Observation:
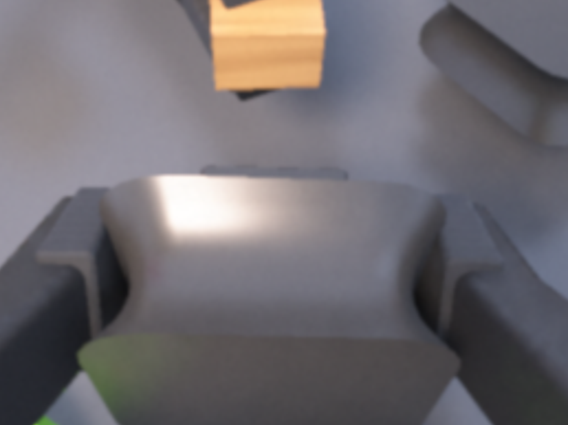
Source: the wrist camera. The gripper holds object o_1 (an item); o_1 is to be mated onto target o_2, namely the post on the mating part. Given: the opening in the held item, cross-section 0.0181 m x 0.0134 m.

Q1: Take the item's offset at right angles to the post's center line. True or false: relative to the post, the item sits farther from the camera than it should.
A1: True
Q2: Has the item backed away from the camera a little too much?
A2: Yes
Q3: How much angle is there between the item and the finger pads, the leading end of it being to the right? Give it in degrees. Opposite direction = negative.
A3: 0
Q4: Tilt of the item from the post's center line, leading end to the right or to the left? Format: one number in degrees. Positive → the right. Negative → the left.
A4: 5
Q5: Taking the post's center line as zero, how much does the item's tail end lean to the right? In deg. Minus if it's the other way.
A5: -5
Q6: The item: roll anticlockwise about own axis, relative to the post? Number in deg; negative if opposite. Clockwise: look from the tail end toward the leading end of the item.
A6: 0
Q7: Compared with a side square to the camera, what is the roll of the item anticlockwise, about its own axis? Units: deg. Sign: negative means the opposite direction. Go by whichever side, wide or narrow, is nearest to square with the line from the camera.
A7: 0
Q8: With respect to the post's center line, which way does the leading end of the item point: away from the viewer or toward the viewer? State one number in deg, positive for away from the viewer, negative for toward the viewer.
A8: 0
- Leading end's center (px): (274, 196)
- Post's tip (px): (268, 62)
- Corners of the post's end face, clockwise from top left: (212, 36), (324, 33), (319, 86), (215, 89)
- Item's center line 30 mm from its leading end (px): (269, 387)
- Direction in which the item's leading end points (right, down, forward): [0.01, -0.89, 0.45]
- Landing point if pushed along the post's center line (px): (265, 89)
